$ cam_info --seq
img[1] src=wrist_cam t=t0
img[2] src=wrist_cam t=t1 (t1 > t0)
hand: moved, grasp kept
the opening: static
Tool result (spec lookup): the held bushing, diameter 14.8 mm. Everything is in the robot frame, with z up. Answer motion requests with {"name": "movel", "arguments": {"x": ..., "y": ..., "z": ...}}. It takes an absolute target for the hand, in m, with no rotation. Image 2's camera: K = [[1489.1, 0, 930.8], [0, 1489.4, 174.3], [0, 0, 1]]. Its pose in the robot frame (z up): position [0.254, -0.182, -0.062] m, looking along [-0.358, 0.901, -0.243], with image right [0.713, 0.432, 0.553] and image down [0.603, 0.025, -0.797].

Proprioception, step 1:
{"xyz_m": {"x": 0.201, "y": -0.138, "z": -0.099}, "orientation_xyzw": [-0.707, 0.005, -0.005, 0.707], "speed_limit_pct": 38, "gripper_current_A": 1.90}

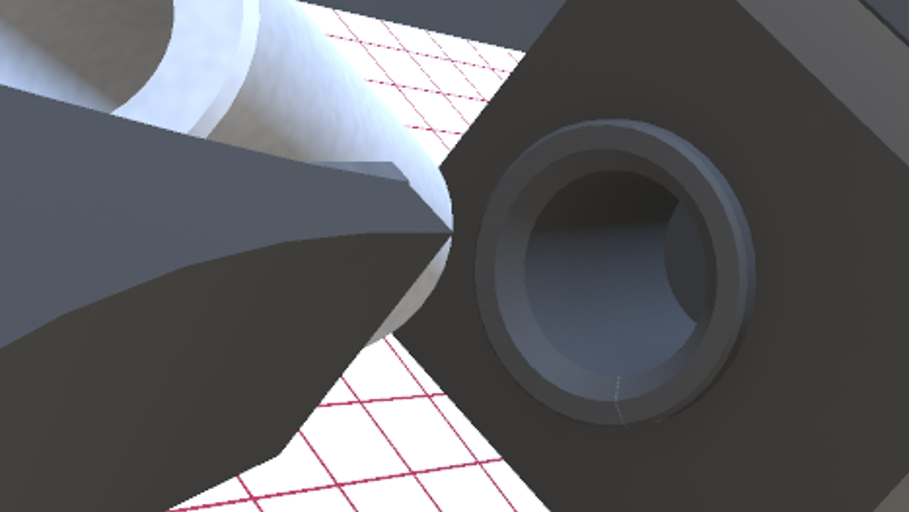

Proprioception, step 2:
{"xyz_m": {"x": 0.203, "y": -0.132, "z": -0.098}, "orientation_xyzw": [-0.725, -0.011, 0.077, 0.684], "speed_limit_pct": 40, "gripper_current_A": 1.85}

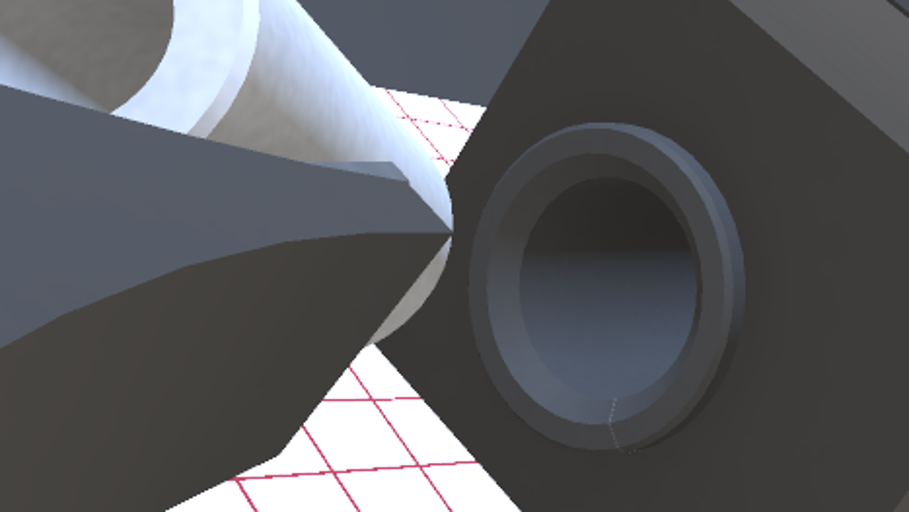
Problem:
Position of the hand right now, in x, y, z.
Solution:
{"x": 0.203, "y": -0.132, "z": -0.098}
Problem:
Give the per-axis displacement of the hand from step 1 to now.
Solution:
{"x": 0.002, "y": 0.006, "z": 0.001}
